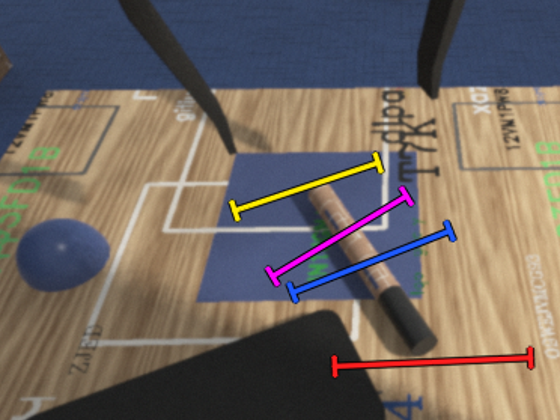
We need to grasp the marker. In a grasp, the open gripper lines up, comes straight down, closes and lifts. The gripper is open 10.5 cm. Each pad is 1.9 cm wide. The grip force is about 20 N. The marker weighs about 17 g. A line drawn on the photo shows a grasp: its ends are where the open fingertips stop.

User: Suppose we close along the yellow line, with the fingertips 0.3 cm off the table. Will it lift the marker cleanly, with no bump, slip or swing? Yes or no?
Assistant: No
